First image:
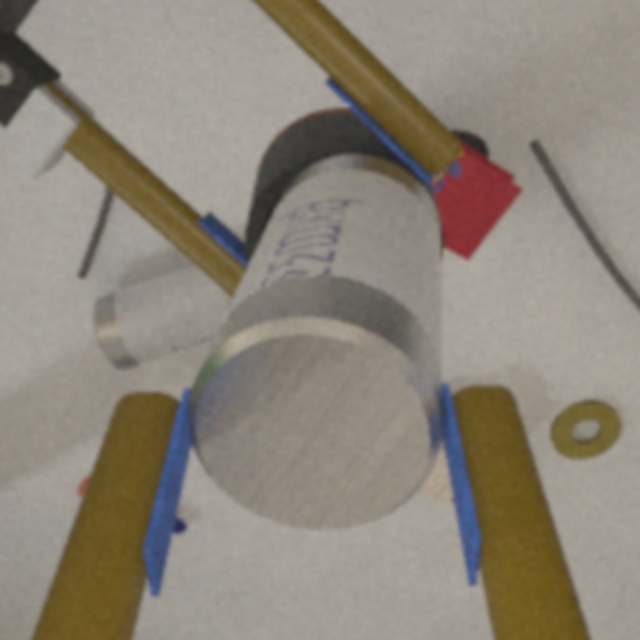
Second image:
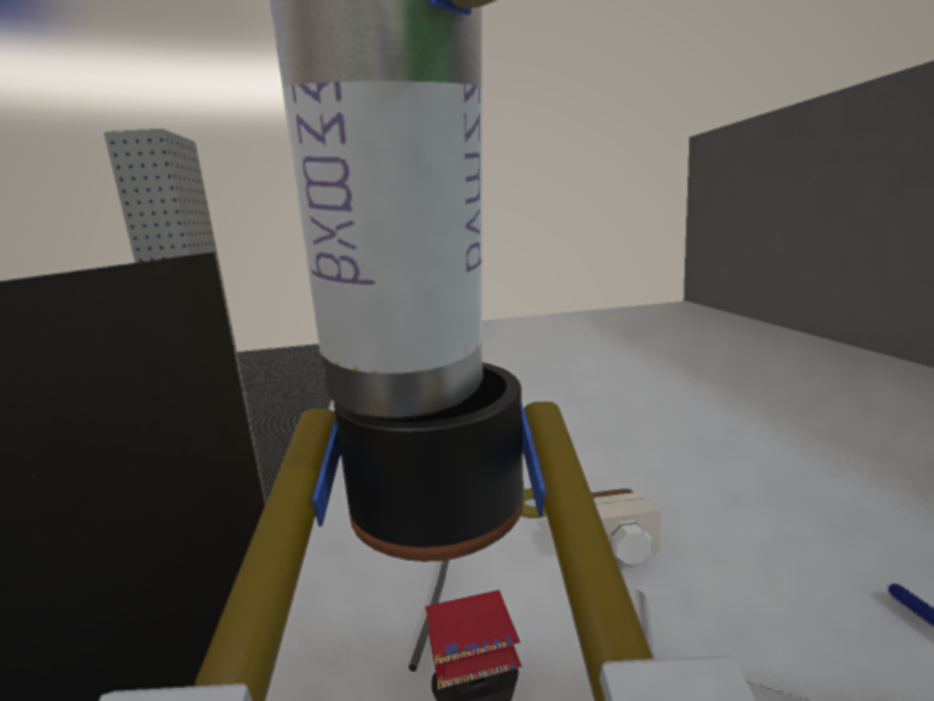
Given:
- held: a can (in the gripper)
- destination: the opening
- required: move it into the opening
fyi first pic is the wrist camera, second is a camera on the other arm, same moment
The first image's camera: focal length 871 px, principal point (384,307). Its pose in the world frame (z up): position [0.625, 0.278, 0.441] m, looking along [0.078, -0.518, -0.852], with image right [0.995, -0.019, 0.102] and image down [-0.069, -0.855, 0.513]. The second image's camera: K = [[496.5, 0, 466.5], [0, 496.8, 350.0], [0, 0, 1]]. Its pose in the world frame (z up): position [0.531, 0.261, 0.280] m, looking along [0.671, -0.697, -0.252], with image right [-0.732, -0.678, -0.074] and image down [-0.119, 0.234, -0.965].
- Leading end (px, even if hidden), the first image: (357,233)
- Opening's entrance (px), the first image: (344,247)
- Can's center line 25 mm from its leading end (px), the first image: (348,272)
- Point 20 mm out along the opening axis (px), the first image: (346,283)
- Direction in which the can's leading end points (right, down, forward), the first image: [0.06, -0.45, 0.89]
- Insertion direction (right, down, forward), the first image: [-0.05, -0.50, 0.86]
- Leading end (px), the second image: (405,382)
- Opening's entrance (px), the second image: (428,387)
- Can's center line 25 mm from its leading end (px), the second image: (399,297)
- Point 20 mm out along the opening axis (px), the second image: (422,319)
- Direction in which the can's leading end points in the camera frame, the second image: [0.01, 0.91, 0.41]
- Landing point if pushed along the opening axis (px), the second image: (406,390)
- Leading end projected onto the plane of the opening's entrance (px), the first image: (357,228)

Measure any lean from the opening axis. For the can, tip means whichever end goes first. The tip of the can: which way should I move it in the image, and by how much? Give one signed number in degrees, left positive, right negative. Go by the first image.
6.2°

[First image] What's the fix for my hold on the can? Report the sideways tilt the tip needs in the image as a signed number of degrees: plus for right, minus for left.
-6.2°

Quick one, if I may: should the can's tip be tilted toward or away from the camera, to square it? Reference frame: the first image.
Toward

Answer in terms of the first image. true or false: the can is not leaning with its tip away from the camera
false

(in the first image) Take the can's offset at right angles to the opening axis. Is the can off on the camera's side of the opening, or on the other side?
the camera's side

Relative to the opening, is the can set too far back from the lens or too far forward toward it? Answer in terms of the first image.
Too far forward toward the lens, 5.3 mm.
